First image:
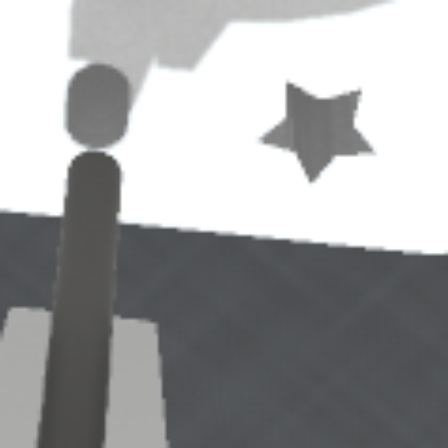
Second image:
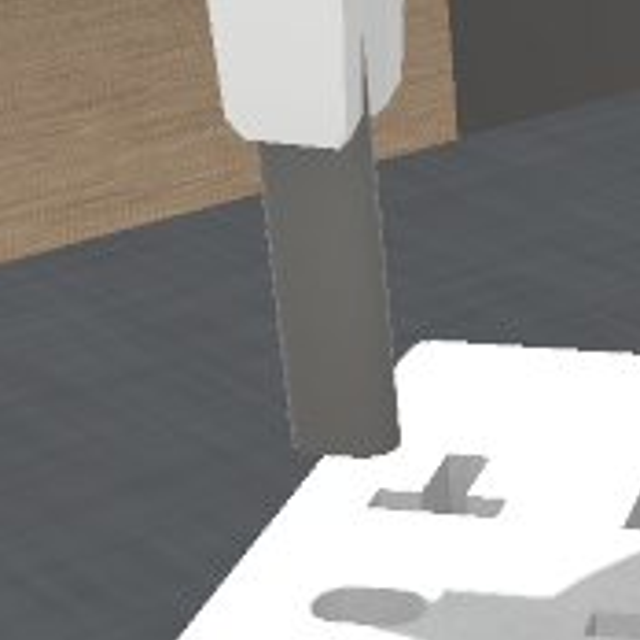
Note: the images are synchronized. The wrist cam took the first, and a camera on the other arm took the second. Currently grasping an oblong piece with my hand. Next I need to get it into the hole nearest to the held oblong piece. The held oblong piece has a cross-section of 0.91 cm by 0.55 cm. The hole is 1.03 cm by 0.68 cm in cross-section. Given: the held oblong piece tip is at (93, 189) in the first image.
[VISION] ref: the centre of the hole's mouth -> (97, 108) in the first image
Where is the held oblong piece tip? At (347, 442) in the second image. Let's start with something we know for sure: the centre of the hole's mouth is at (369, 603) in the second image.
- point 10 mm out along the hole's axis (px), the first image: (93, 158)
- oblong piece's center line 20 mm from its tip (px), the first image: (82, 308)
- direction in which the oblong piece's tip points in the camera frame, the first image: [0.07, -0.36, 0.93]
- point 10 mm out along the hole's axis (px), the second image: (358, 497)
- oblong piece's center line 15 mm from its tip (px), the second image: (328, 267)
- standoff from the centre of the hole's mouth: 15.2 mm
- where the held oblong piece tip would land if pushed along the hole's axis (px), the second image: (364, 604)
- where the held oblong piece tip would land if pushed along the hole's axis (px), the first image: (100, 111)
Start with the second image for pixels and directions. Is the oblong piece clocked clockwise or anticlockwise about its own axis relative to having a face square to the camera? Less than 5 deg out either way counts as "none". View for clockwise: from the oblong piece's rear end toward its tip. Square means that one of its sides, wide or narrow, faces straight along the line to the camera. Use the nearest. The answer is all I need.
clockwise
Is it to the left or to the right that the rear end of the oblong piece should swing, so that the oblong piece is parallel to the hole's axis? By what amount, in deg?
0 deg
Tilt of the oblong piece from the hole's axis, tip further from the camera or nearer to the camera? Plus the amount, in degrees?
0 deg
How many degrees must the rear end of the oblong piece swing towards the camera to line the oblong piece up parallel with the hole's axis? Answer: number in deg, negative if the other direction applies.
0
